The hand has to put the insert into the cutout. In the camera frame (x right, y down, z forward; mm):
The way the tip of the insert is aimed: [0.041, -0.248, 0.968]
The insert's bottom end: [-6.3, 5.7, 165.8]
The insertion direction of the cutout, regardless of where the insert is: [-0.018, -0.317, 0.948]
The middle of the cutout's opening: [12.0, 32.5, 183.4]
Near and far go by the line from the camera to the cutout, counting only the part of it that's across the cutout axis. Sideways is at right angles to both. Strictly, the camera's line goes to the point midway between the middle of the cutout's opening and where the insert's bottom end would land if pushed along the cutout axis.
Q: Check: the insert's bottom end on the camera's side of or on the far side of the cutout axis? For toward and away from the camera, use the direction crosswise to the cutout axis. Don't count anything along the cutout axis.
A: Camera's side
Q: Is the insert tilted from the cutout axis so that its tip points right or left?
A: Right
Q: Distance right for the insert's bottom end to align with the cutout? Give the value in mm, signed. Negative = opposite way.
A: 16.0
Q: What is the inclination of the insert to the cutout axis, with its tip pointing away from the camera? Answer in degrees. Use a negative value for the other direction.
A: 4
